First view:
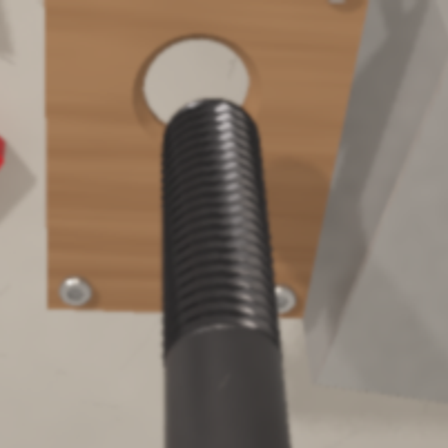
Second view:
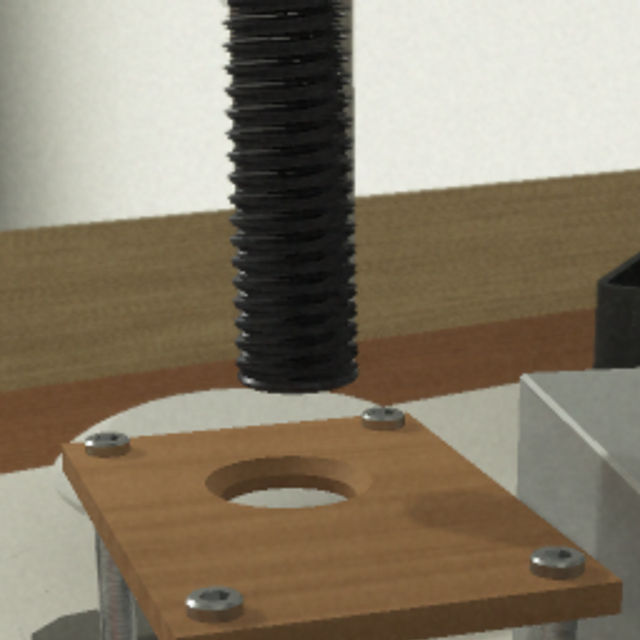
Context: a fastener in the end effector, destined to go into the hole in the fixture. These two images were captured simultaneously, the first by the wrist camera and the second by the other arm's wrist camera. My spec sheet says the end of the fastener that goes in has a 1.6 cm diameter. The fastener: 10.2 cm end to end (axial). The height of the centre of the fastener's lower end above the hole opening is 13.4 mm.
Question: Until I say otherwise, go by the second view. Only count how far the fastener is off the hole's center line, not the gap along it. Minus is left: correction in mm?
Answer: -1.4 mm

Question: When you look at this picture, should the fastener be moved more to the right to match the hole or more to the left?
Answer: left

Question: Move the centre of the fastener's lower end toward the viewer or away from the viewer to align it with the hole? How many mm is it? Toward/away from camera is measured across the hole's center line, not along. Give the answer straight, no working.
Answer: 0.6 mm toward

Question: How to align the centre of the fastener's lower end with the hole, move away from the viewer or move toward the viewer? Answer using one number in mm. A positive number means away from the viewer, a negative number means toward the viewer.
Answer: -0.6

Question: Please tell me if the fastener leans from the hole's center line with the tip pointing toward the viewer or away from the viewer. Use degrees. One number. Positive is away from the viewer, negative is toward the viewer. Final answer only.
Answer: 0

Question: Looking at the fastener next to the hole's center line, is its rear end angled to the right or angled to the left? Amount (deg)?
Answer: 1 degree left
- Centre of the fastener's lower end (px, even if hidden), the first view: (210, 140)
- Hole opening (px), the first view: (197, 96)
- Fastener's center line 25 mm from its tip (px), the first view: (215, 237)
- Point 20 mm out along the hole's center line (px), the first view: (202, 165)
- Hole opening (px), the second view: (288, 480)
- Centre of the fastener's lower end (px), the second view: (298, 378)
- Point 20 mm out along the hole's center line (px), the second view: (285, 329)
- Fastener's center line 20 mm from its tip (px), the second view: (292, 220)
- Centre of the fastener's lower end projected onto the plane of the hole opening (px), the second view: (299, 479)
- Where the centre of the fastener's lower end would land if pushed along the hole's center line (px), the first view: (206, 95)

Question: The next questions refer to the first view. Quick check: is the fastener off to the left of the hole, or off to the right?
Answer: It's off to the right.

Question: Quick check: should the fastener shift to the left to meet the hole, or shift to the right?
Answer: It should shift to the left.
